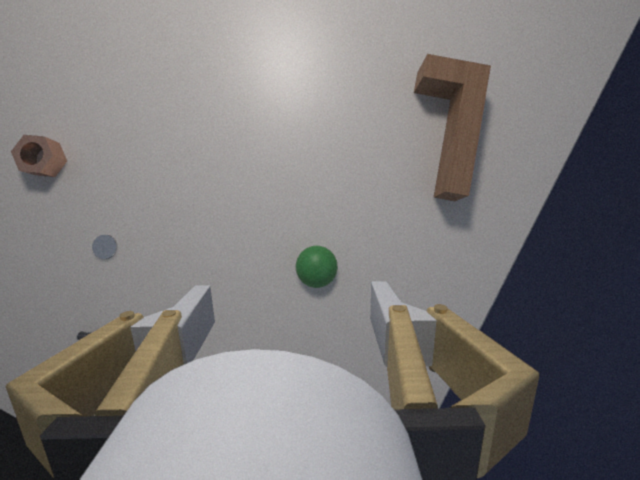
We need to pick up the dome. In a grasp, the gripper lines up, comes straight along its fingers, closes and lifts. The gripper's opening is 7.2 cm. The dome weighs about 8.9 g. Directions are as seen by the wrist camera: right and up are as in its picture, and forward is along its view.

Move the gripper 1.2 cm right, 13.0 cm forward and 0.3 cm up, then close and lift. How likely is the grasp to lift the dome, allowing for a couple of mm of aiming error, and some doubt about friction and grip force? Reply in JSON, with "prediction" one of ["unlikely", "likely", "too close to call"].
{"prediction": "unlikely"}

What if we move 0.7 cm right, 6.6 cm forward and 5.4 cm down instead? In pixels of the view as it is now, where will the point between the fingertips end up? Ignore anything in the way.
[310, 365]

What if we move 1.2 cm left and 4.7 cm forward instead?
[277, 287]
